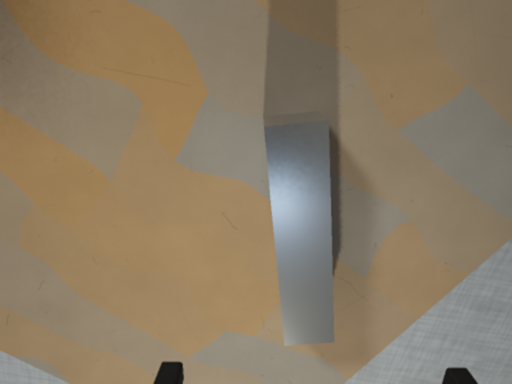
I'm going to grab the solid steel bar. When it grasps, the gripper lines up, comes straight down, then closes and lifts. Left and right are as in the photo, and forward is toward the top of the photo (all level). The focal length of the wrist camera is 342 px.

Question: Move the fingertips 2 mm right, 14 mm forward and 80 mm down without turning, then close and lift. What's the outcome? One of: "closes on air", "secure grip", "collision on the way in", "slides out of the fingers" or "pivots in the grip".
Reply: secure grip

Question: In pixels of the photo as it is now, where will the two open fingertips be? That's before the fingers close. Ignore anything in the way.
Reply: (213, 236) and (382, 240)

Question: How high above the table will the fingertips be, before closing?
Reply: 21 mm

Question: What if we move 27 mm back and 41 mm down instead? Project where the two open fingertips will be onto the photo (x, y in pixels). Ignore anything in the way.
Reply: (203, 342) and (393, 346)

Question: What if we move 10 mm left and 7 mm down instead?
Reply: (162, 356) and (410, 361)

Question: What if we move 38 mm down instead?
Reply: (199, 303) and (403, 307)

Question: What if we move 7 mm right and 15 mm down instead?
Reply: (207, 341) and (442, 345)

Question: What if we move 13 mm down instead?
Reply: (190, 344) and (427, 349)

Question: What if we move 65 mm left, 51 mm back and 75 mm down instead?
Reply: (112, 329) and (265, 332)
